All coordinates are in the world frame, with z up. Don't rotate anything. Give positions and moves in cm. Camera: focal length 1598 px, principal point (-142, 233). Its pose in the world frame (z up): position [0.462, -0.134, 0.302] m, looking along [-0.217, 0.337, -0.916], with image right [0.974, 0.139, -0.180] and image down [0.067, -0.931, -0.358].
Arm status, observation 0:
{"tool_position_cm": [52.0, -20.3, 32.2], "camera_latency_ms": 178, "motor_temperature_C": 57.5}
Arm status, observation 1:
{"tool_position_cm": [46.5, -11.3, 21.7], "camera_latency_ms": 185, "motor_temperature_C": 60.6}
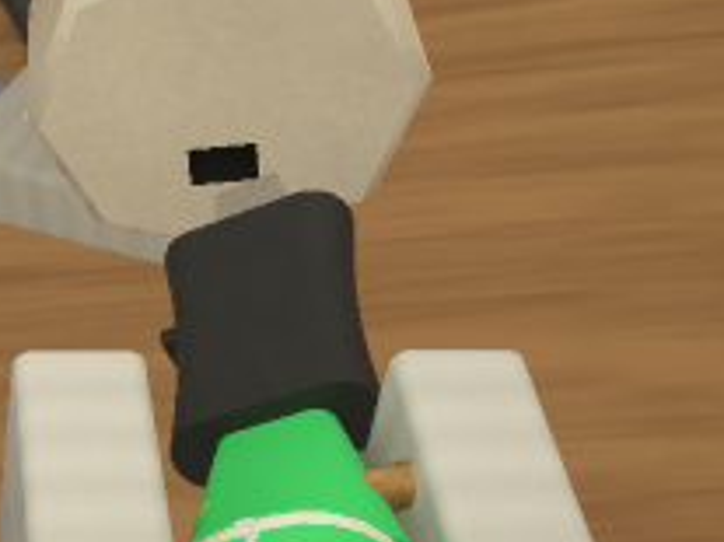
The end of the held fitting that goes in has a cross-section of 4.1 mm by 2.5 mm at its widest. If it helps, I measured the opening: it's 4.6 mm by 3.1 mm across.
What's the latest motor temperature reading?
60.6 C
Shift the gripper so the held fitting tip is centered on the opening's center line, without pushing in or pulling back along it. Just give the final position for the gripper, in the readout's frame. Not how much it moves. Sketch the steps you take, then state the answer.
Now at [46.5, -11.3, 21.7]
Move by [-0.1, -0.2, -0.3]
x: 46.5 - 0.1 = 46.4
y: -11.3 - 0.2 = -11.5
z: 21.7 - 0.3 = 21.4
Answer: [46.4, -11.5, 21.4]
